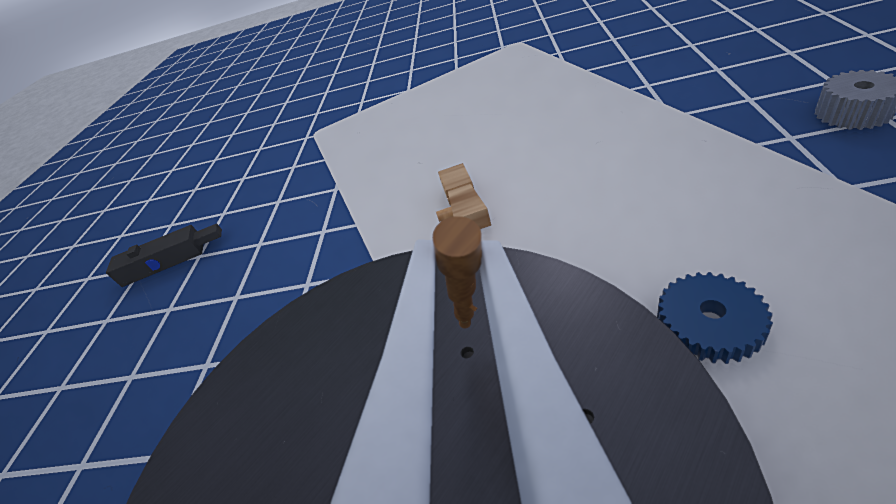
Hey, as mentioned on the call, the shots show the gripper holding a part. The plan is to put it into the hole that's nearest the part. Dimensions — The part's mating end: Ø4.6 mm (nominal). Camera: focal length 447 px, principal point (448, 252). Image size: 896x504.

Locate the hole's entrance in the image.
(467, 352)

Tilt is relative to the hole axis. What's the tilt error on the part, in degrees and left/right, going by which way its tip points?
6° left

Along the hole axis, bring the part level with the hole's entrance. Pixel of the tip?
(473, 347)

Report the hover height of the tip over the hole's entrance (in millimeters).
15.8 mm

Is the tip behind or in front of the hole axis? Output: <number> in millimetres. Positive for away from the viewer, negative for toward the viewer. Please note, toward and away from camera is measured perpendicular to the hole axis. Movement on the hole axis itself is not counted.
+1.2

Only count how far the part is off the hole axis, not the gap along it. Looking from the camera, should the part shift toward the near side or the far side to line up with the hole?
Near side

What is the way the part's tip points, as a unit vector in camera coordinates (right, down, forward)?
[0.07, 0.55, 0.83]

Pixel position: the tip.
(465, 323)

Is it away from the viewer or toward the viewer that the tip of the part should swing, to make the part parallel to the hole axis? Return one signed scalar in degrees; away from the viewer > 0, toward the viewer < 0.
-15

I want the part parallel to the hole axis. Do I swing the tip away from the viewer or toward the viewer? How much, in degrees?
Toward, 15°

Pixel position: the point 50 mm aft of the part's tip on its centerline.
(458, 250)

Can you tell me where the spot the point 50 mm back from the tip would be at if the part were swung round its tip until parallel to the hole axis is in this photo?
(428, 226)
